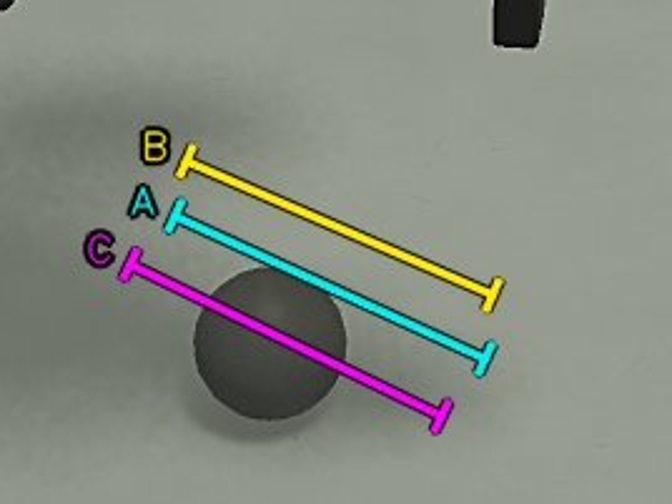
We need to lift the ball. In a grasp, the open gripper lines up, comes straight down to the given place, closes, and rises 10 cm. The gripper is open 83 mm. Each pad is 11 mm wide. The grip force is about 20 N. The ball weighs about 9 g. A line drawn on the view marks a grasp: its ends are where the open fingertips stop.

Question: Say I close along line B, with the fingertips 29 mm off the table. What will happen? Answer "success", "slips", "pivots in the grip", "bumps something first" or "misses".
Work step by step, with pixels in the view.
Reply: Open fingertips: (186, 161) and (492, 294)
Way in: clear.
Between the pads: nothing. They close 13 mm to the side of it.
Answer: misses
